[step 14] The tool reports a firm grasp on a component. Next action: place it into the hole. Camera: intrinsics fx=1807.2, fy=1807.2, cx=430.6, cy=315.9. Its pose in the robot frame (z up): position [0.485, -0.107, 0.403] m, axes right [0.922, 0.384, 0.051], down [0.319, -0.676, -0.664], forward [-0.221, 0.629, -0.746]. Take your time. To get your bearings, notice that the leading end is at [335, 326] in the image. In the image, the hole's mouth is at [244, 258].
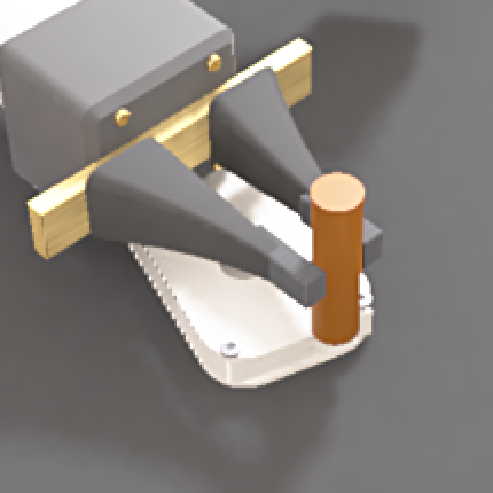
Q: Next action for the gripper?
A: Move the component 26.1 mm left and 28.6 mm farther from the camera. Then guide it straight in.
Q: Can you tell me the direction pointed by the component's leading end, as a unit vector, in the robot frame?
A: [0.00, 0.00, -1.00]
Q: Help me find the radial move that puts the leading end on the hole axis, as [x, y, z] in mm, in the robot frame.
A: [-36.0, 14.2, 0.0]
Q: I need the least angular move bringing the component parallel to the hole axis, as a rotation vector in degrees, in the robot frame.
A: [0, 0, 0]
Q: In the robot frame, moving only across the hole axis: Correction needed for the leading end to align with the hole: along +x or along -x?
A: -x
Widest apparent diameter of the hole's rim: 51 px
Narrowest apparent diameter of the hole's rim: 37 px
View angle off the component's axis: 41°
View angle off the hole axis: 43°
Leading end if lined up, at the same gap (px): [243, 255]
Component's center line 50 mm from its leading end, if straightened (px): [337, 202]
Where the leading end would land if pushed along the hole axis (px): [334, 330]
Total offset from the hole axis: 38.7 mm
